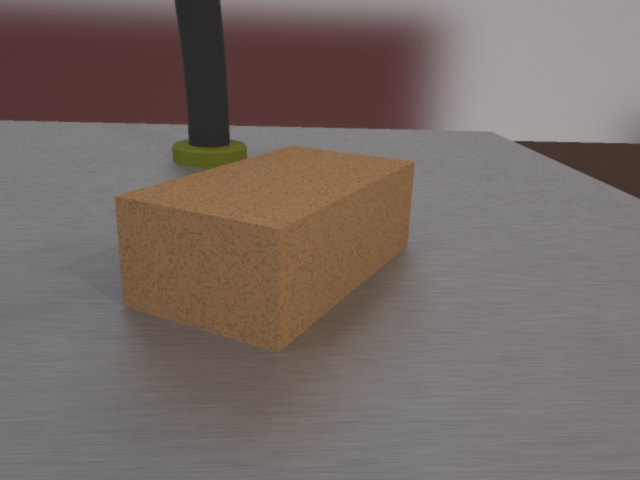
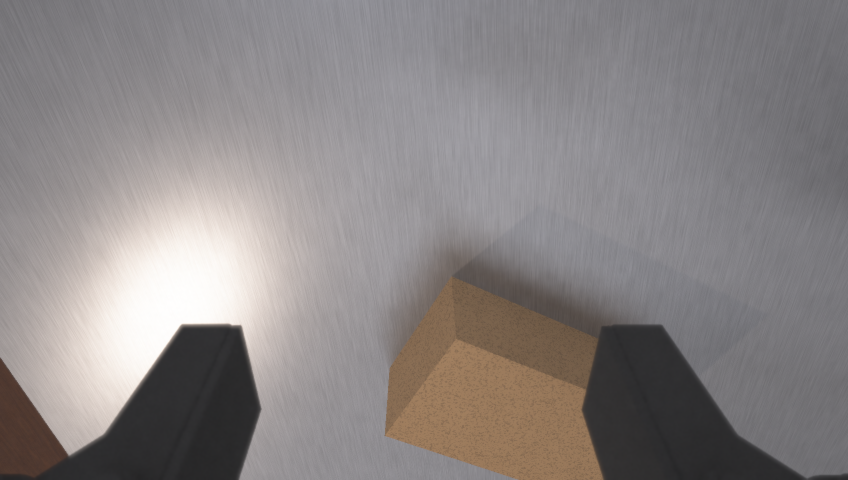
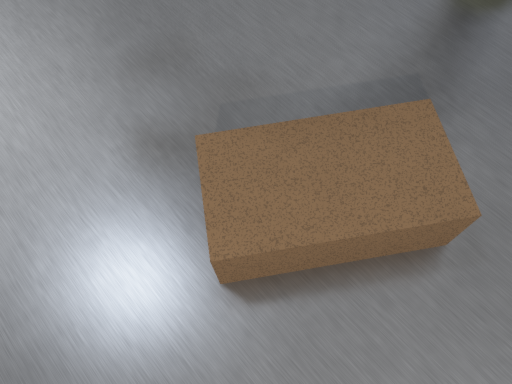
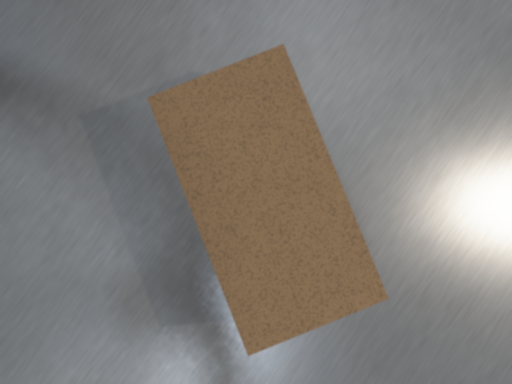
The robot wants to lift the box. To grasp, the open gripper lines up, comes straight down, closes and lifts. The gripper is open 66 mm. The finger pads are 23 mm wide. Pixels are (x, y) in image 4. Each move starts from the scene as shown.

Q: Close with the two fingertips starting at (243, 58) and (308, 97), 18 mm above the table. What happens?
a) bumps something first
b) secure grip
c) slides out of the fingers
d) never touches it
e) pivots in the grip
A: c

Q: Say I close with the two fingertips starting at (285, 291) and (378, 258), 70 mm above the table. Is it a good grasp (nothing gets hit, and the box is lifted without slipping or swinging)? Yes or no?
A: No

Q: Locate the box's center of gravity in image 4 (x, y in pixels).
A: (264, 197)
